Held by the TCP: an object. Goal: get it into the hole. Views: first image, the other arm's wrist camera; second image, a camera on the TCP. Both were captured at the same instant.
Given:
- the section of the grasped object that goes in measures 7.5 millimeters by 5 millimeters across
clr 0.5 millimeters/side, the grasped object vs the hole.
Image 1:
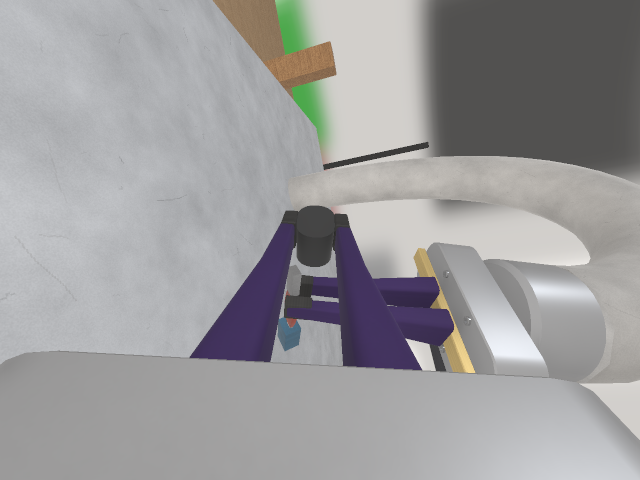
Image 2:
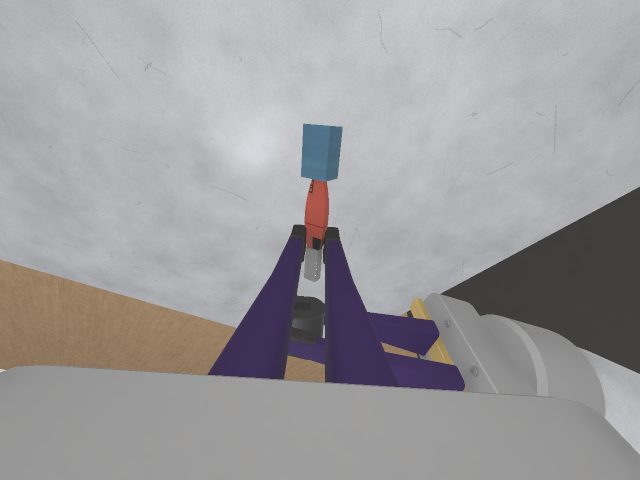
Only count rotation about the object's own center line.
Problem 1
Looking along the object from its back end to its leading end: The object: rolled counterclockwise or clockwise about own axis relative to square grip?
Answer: Clockwise
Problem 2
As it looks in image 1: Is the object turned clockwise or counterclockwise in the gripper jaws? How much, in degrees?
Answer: Counterclockwise, 31 deg
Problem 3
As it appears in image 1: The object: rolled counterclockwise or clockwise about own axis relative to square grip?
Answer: Counterclockwise
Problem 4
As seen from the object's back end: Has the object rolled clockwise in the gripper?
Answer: Yes
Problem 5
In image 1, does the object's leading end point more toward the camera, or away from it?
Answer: Toward
